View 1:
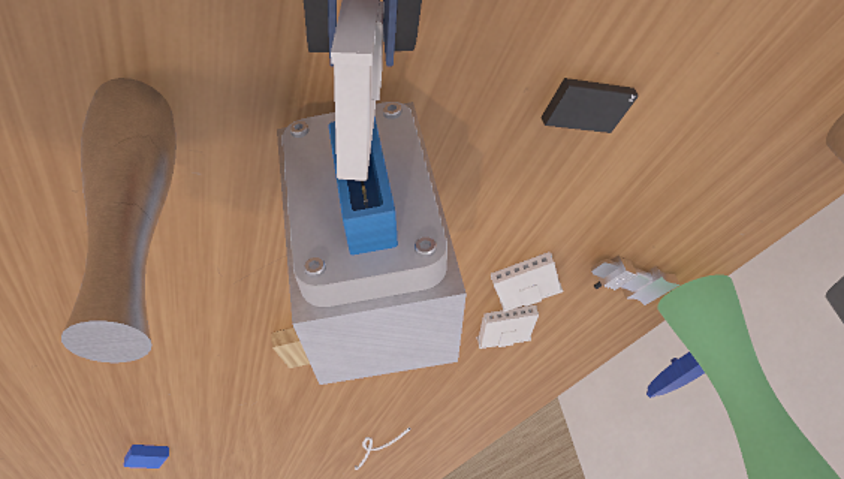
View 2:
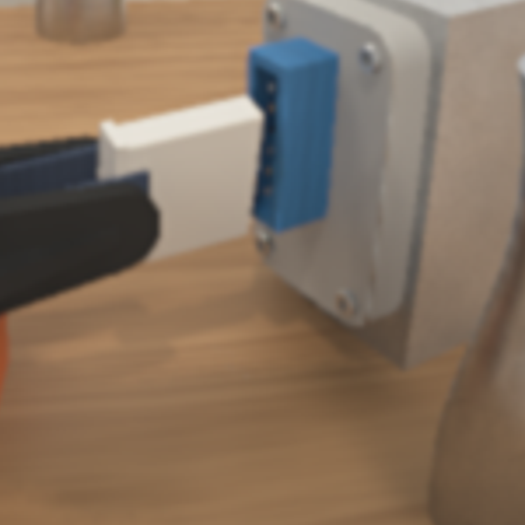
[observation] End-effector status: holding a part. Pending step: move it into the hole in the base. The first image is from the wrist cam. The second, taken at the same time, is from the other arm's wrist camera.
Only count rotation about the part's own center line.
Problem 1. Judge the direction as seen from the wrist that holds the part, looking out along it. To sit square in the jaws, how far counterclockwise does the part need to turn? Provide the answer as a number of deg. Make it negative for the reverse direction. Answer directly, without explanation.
6
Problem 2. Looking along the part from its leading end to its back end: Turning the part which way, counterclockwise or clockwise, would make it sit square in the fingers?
clockwise
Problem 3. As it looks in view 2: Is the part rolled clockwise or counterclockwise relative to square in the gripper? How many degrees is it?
6 degrees clockwise
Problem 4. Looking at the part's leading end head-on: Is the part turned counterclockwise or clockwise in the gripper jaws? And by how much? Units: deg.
6 degrees counterclockwise
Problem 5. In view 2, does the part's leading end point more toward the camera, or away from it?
away
